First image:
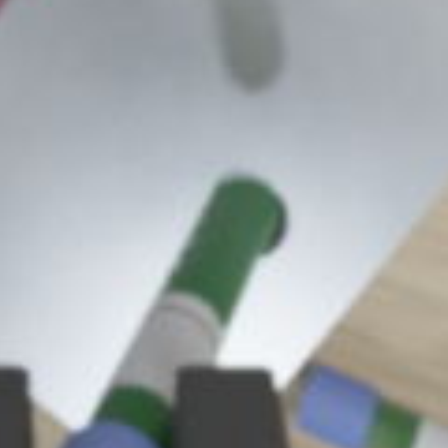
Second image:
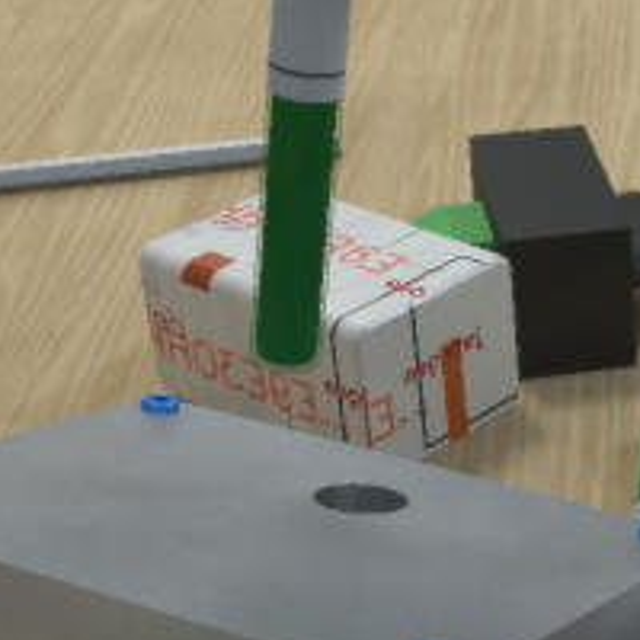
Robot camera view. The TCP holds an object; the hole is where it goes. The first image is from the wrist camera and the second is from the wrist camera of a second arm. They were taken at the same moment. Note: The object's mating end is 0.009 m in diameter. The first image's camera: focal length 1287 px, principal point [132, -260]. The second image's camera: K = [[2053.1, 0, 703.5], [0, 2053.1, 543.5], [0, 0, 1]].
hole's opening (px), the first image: [247, 219]
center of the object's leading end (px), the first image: [246, 199]
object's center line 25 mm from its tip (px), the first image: [203, 290]
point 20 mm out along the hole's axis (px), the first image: [243, 283]
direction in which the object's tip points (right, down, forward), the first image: [0.28, -0.07, 0.96]
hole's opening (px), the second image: [361, 498]
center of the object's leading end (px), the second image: [285, 360]
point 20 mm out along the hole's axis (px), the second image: [369, 348]
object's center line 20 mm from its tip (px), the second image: [296, 209]
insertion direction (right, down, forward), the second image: [-0.11, 0.94, 0.32]
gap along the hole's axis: 17.8 mm
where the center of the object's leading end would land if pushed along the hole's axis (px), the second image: [279, 494]
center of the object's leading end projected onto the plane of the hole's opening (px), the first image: [249, 150]
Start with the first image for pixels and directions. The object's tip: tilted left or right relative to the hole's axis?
right
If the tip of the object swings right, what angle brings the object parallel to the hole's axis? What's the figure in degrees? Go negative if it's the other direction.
-10
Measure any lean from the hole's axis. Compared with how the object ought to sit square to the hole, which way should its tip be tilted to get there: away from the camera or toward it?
Away from the camera
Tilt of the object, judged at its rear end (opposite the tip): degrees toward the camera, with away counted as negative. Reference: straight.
-2°
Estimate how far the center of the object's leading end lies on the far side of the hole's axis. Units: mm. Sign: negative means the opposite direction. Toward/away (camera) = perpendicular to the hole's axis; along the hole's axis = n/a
-10.4
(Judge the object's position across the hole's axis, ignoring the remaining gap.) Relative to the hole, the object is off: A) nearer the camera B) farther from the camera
A
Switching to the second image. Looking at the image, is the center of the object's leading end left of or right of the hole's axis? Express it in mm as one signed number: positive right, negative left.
-10.4
